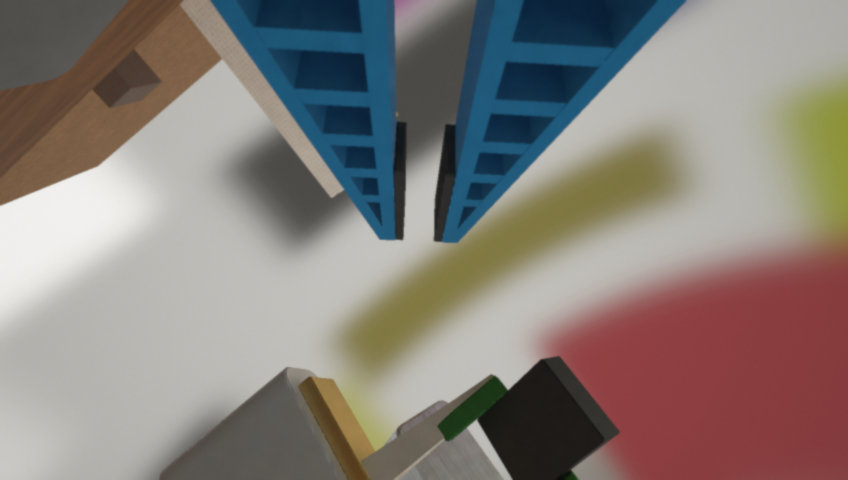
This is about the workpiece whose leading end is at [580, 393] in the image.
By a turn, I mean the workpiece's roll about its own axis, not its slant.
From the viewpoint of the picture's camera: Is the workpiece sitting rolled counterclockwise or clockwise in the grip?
clockwise
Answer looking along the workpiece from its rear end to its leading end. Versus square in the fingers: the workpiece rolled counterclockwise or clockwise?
counterclockwise
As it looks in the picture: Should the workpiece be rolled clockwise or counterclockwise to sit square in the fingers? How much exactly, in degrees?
counterclockwise, 10 deg
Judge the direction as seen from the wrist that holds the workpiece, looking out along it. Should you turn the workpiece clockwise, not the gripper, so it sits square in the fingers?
yes
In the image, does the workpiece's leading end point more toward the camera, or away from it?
toward
